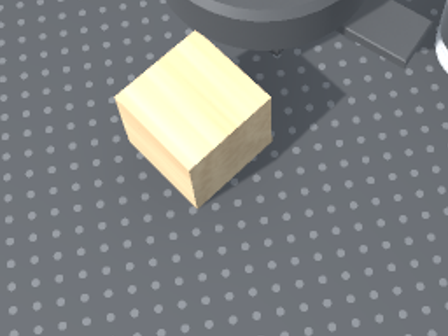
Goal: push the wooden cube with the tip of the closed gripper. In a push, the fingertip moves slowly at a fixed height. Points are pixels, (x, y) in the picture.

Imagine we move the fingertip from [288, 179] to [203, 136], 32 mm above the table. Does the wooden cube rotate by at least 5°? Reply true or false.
true

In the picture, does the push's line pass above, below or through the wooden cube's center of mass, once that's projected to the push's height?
Below it

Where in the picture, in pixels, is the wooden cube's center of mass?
[196, 120]
